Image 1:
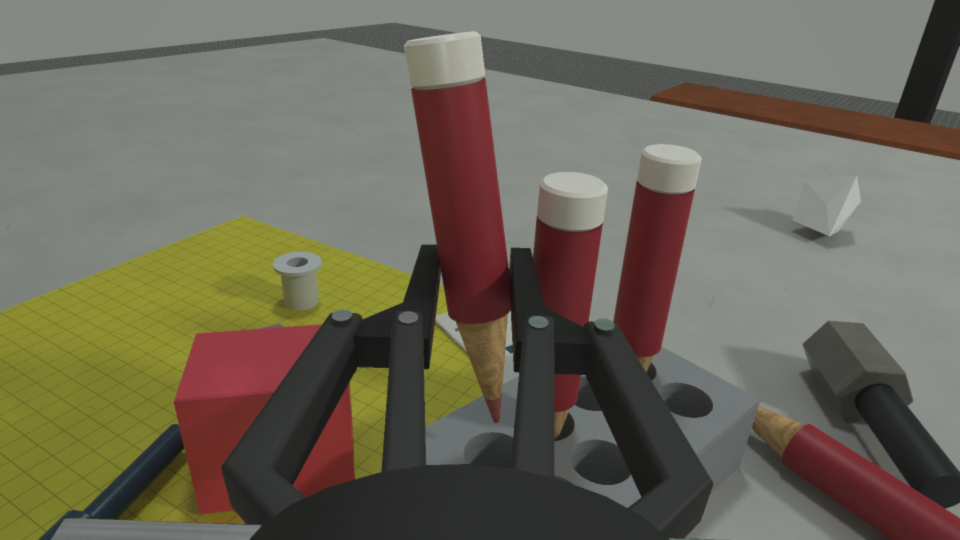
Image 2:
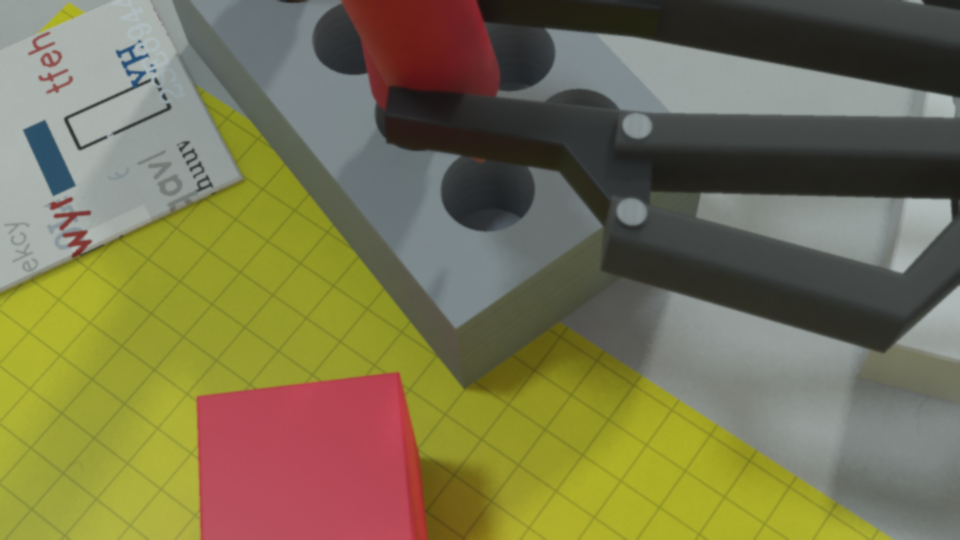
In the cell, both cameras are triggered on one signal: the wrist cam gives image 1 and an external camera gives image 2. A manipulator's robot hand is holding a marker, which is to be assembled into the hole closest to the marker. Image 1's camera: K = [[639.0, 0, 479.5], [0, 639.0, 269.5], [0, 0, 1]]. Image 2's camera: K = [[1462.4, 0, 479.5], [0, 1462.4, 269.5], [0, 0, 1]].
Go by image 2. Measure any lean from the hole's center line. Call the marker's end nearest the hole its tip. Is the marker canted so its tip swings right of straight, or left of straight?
Right

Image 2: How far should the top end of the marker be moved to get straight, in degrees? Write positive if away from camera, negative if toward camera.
+9°

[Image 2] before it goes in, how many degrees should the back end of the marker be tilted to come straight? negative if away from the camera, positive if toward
-9°

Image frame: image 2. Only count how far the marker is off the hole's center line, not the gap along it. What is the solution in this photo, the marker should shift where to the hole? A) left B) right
B
